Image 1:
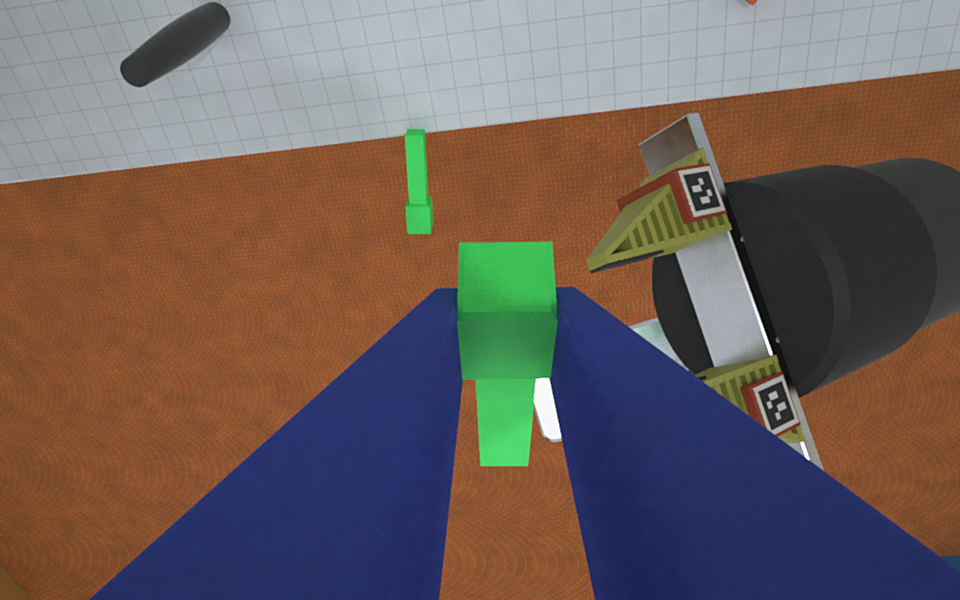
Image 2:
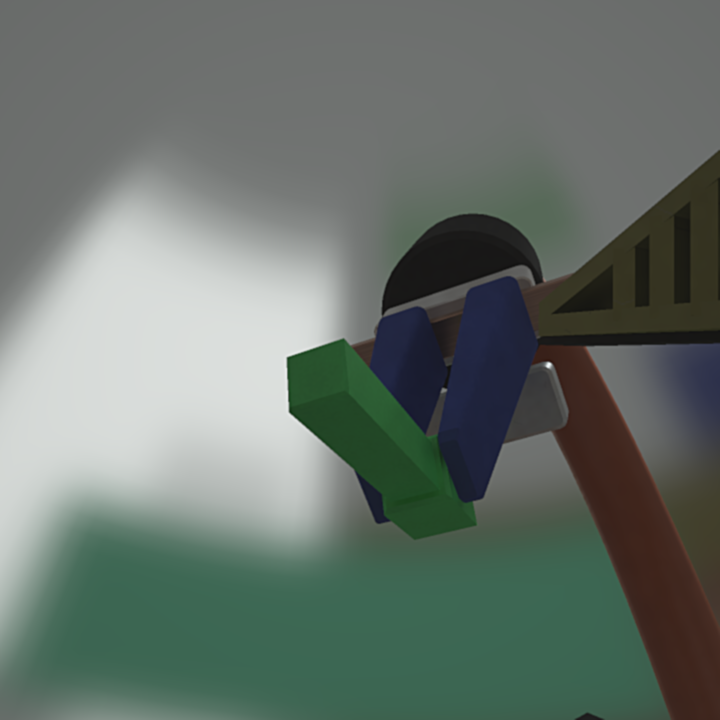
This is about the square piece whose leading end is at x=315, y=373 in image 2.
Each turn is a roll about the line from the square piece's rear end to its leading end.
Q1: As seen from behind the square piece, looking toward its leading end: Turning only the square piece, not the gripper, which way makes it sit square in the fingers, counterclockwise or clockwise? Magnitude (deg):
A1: 0 deg

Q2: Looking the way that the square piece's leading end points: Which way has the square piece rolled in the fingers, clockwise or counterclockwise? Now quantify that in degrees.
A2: 0 deg

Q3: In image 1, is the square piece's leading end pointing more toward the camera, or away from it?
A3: Away
